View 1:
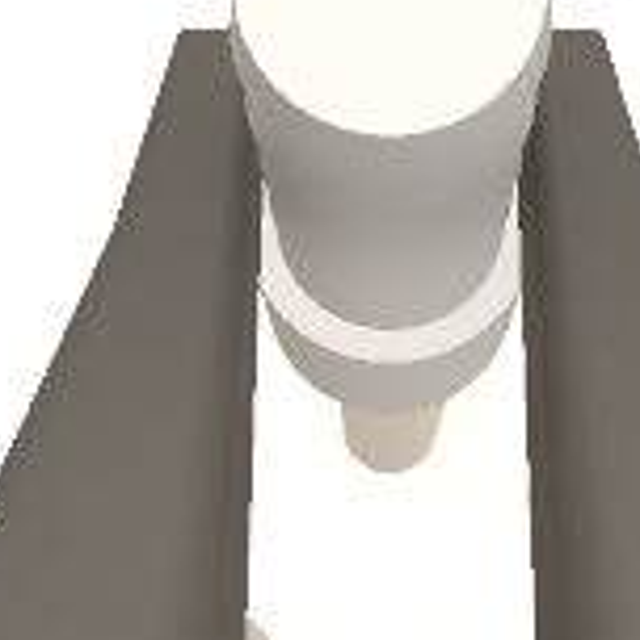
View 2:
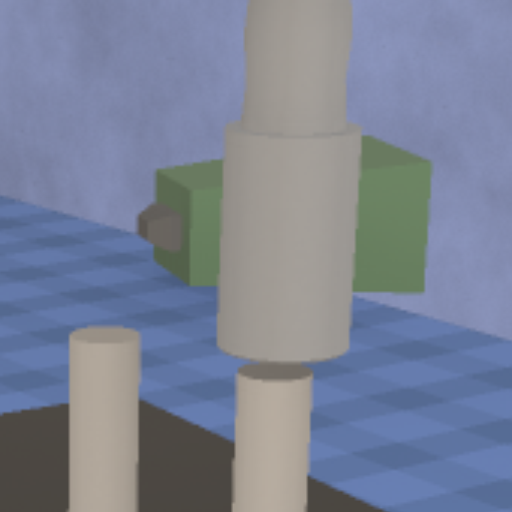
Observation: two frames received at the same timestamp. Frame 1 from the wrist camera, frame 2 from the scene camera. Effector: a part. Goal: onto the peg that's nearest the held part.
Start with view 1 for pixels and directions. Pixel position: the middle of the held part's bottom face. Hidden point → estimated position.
x=390, y=291
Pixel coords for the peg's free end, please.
x=406, y=308
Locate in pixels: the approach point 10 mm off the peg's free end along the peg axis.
x=411, y=277
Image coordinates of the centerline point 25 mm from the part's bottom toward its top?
x=390, y=195
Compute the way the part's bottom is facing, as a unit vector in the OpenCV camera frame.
[0.00, 0.19, 0.98]
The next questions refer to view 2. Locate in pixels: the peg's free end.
x=274, y=371
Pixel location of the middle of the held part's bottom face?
x=282, y=348
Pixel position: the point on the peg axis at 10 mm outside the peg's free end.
x=279, y=264
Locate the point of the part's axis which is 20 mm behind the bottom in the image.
x=293, y=128
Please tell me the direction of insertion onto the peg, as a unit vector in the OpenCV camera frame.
[0.02, 0.93, 0.37]
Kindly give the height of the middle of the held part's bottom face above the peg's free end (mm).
2.0
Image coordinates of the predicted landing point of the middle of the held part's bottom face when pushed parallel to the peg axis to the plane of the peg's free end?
x=281, y=369
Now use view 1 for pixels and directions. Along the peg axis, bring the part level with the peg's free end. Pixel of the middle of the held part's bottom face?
x=389, y=296
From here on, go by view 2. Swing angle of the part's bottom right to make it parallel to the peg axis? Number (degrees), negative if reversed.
0
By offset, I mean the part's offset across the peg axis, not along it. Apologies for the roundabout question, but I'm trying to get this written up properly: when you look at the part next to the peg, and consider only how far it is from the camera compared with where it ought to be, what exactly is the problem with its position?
It's too far from the camera
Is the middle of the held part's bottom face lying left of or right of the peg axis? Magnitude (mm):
0.6 mm right
